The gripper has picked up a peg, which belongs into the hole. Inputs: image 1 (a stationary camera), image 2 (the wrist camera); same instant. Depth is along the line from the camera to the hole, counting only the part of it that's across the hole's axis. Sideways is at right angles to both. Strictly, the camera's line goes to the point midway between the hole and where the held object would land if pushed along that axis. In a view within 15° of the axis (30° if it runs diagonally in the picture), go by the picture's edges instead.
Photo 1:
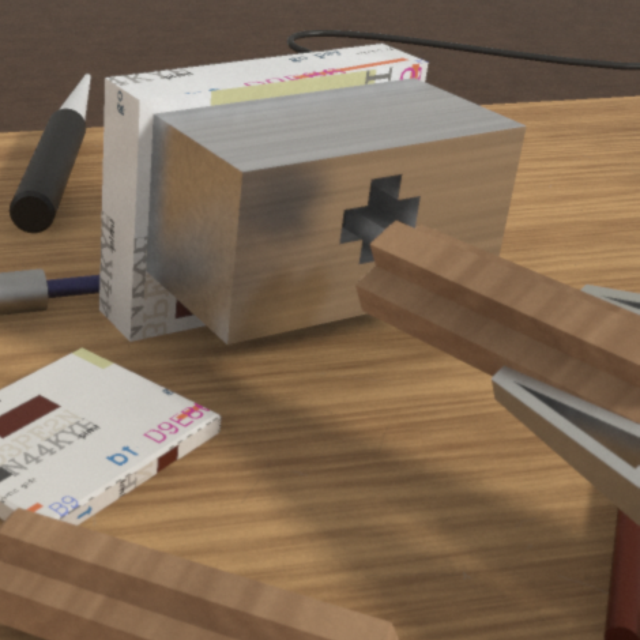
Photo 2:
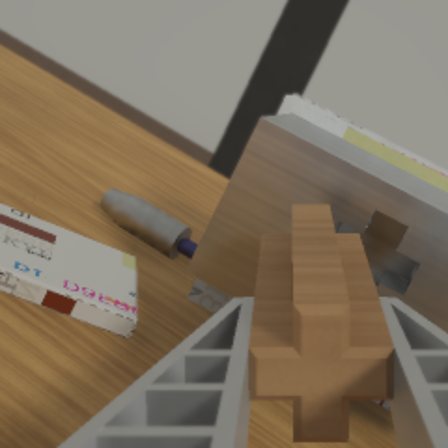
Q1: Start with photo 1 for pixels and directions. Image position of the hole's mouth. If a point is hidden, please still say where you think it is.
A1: (380, 219)

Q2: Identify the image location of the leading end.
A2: (387, 265)

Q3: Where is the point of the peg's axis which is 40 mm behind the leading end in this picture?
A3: (611, 368)

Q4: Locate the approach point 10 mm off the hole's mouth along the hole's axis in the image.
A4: (416, 242)

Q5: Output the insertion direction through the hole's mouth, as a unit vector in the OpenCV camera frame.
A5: [-0.39, -0.45, 0.80]

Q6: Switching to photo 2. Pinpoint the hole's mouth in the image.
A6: (371, 258)

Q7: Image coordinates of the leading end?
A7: (310, 250)

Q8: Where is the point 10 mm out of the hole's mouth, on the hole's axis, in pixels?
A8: (365, 268)

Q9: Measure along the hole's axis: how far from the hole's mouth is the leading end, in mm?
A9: 14.5 mm

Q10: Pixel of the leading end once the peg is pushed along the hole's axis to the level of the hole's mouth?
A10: (323, 236)

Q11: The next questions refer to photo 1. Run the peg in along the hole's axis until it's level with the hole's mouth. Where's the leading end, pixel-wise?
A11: (335, 231)

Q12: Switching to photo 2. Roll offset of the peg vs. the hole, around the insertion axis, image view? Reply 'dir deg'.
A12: ccw 26

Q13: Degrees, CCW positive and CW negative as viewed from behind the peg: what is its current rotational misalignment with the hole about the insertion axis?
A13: 26°

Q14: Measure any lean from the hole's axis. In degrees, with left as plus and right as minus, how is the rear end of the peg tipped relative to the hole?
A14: -11°

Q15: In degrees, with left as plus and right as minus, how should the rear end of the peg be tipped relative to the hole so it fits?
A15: +11°

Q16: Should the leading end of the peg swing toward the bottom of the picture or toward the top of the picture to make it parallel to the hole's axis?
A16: down

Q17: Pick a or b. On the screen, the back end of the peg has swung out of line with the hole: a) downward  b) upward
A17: a

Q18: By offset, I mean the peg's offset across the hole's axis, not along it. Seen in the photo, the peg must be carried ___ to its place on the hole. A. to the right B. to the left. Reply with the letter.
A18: A

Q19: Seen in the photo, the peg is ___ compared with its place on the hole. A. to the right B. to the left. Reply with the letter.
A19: B

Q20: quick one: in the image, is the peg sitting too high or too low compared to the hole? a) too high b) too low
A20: a

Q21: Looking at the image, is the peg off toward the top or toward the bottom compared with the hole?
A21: It's off toward the top of the image.

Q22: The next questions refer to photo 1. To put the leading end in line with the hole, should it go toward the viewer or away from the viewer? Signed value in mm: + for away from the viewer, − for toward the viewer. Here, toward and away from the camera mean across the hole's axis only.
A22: 7.4
